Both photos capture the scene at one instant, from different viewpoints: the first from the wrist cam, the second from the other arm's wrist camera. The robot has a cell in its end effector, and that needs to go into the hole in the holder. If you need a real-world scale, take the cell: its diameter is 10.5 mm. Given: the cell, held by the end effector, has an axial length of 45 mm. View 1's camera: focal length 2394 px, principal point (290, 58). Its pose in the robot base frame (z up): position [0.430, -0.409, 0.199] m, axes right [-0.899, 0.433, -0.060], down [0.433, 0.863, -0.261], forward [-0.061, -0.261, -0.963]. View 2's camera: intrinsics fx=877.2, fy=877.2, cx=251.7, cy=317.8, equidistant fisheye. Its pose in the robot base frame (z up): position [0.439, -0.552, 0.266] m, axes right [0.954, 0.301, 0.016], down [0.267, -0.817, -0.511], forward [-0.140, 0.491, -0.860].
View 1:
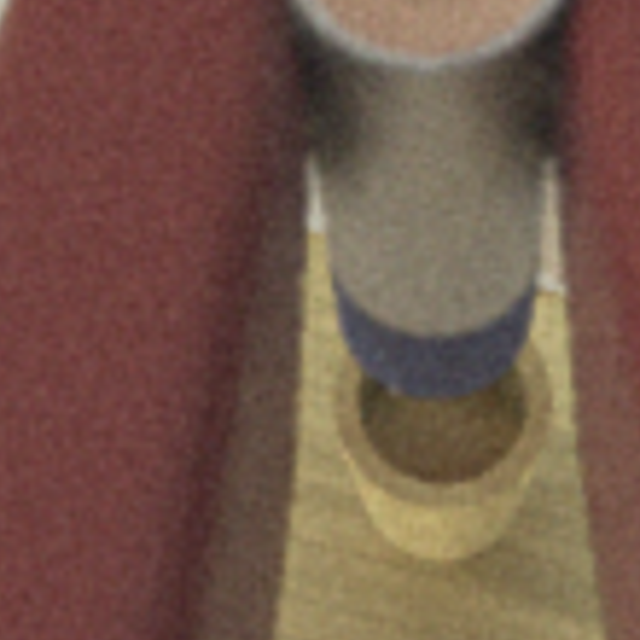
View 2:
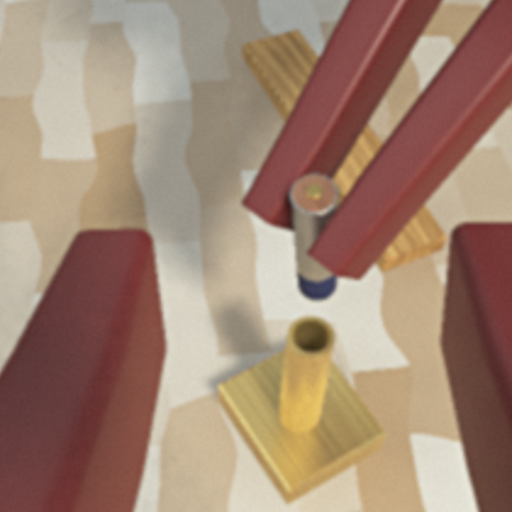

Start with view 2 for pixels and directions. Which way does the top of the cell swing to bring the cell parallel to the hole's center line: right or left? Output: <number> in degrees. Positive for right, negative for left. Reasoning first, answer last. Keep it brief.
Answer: Leading end at (317, 284)
30 mm back along its center line: (315, 225)
If it were straight, that would be at (327, 214)
The difference has a component of 10.2 px left
At about 4.3 px/mm, that's 10.2 / 4.3 = 2.4 mm
Its top leans asin(2.4 / 30) = 5° that way, so its leading end points right
Answer: 5

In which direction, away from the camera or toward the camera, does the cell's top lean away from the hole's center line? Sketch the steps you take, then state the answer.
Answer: If it were straight, the cell would be seen about 33° from end-on
It's seen about 27° from end-on
Its top leans 33 - 27 = 6° toward the camera, so its leading end points away from the camera
Answer: toward

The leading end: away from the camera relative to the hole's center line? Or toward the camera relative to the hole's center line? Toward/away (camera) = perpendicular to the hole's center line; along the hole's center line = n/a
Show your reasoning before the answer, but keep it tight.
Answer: Leading end at (317, 284), hole at (311, 336)
Gap along the axis ≈ 29.9 mm
Pushed straight in, it lands at (309, 339)
Its miss has a component of 3.7 px toward the camera
Scale that way ≈ 2.98 px/mm
Offset = 3.7 / 2.98 = 1.2 mm
Answer: toward

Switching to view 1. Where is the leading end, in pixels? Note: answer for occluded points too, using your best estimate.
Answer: (435, 305)

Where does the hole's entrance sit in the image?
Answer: (442, 399)

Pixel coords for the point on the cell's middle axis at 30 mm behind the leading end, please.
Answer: (430, 85)

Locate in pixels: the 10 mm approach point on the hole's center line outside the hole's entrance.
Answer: (442, 378)

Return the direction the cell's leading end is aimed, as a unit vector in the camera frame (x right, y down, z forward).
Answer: [0.06, 0.40, 0.92]

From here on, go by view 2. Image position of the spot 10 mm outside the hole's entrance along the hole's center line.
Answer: (313, 318)

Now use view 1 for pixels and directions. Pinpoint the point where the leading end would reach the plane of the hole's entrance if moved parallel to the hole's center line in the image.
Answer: (436, 379)
